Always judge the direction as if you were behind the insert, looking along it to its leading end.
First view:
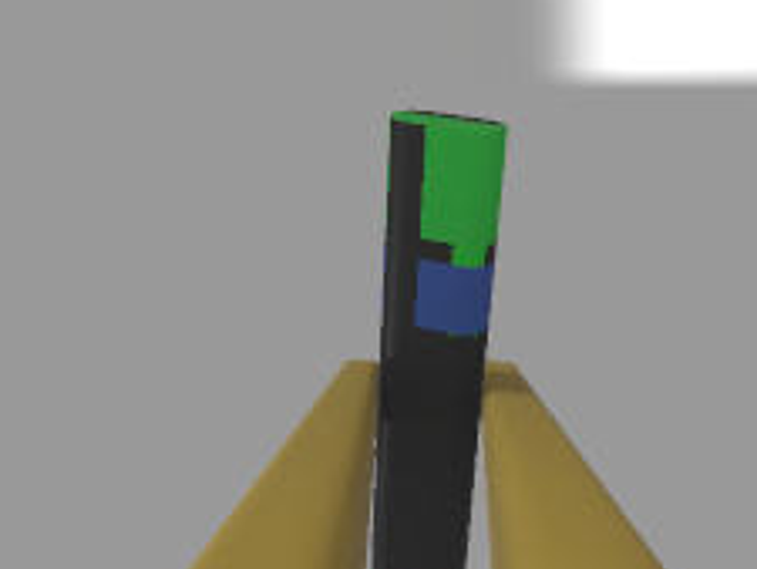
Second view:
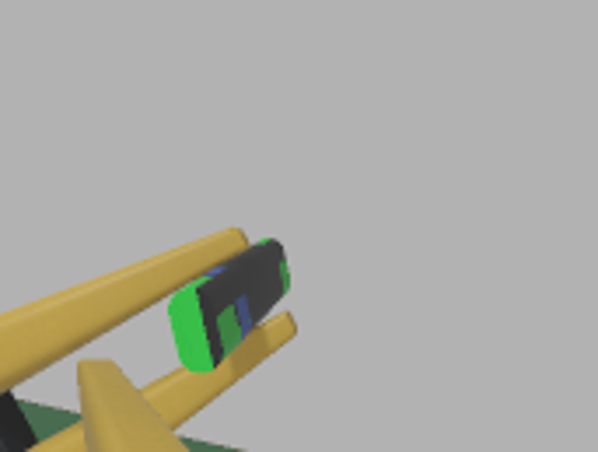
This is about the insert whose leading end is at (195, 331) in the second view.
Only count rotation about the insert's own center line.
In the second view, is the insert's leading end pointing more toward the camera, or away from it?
toward

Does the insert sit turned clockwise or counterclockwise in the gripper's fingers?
counterclockwise
